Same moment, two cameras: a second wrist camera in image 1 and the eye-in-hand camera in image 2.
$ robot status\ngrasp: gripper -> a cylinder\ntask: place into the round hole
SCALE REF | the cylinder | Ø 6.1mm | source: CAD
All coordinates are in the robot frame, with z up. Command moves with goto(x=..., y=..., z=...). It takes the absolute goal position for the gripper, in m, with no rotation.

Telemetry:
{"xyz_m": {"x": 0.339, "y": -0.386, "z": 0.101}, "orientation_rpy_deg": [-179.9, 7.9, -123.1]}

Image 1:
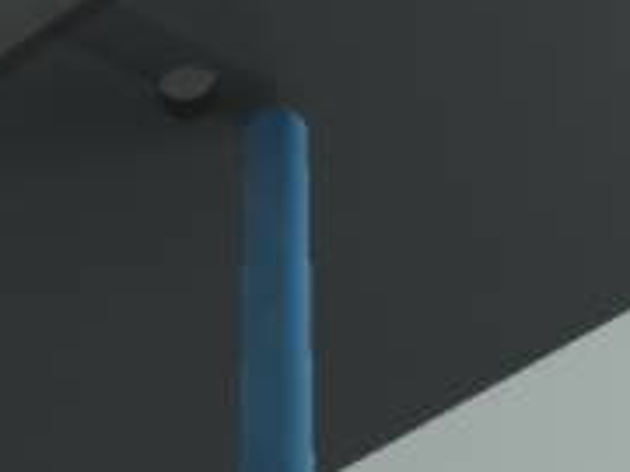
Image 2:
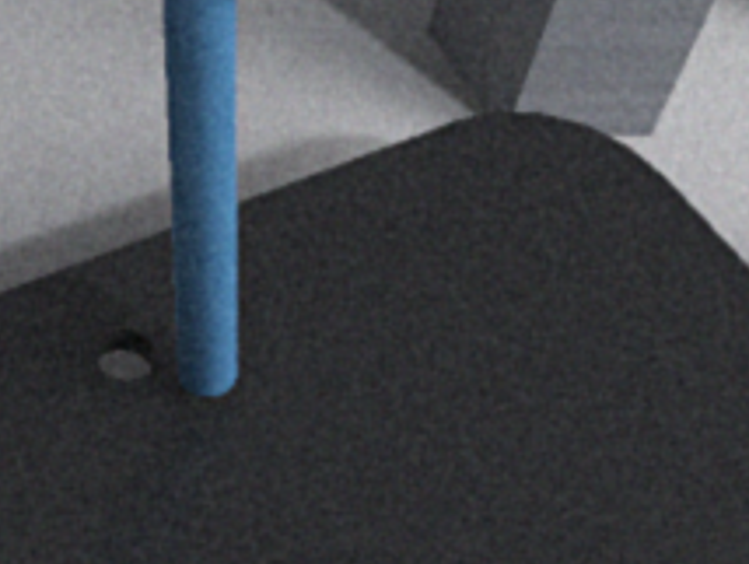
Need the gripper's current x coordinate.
0.339
